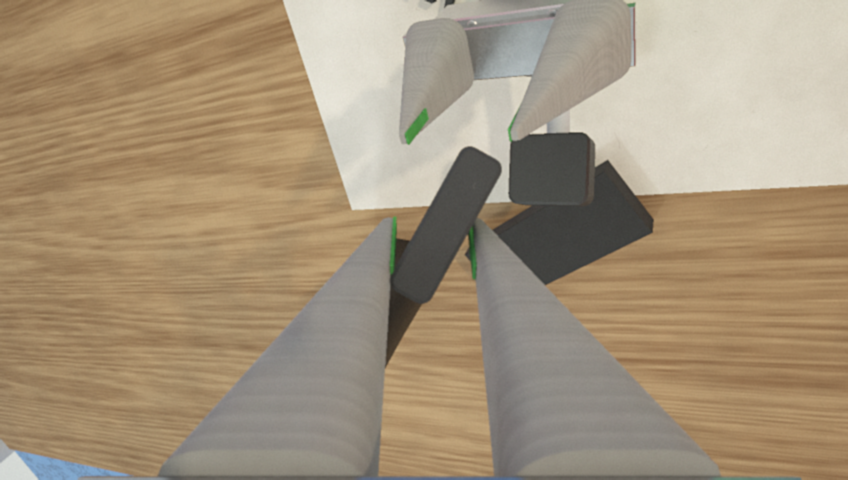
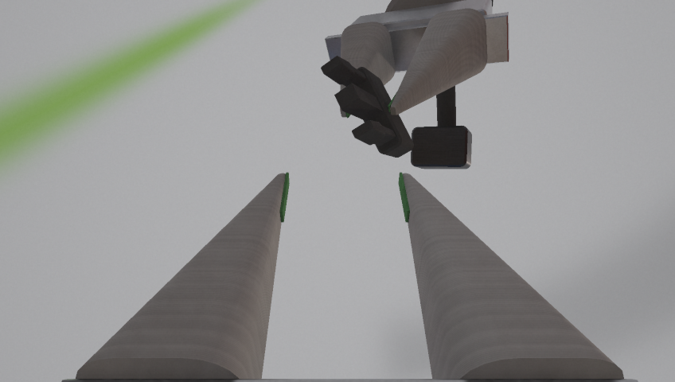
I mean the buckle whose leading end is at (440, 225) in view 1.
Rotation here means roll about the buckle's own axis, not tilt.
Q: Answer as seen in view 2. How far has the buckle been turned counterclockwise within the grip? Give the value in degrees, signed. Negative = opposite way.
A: 29

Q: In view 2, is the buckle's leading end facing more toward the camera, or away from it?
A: toward

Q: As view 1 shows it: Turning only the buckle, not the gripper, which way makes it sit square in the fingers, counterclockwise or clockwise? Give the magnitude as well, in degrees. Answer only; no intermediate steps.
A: 29° counterclockwise
